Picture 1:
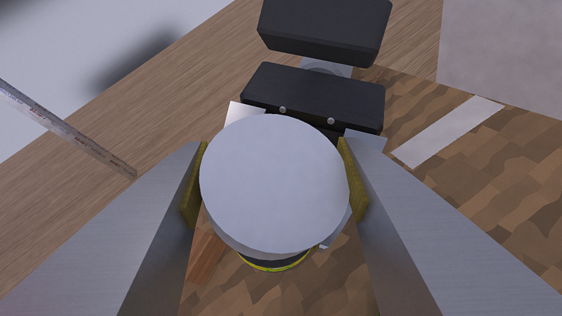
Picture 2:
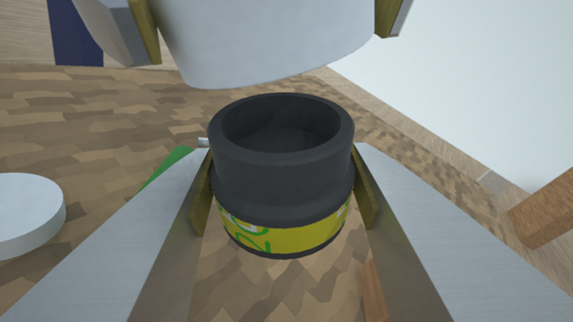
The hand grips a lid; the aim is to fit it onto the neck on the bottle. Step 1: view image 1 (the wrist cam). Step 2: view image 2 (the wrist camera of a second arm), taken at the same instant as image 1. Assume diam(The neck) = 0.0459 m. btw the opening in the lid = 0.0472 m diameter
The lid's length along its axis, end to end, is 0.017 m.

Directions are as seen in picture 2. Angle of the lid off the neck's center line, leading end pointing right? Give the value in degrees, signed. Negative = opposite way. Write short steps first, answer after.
Leading end at (274, 49)
10 mm back along its center line: (264, 7)
If it were straight, that would be at (272, 6)
The difference has a component of 8.0 px left
At about 4.01 px/mm, that's 8.0 / 4.01 = 2.0 mm
Its tail end leans asin(2.0 / 10) = 12° that way, so its leading end points right
So: 12
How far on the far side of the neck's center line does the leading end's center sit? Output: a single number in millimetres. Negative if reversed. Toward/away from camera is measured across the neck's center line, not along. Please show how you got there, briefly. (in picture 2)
Picture 2: leading end at (274, 49), neck at (280, 118)
Picture 1: leading end at (270, 191), neck at (271, 202)
Let g be the gap along the axis, d the offset away from picture 2's camera, and s the offset to the right in picture 2
s ≈ -0.9 mm
In picture 2 it looks 18.7 mm out along the axis: 0.89 g + 0.46 d = 18.7
In picture 1 it looks 4.5 mm out along the axis: 0.38 g - 0.86 d + 0.34 s = 4.5
Solving: g = 19.5 mm, d = 3.0 mm
So: 3.0
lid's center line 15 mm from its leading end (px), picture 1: (277, 175)
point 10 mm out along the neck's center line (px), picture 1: (271, 193)
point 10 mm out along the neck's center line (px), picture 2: (279, 87)
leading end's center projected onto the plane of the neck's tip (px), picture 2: (277, 114)
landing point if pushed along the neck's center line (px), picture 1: (271, 209)
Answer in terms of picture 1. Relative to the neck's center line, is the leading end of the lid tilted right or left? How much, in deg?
left, 11°
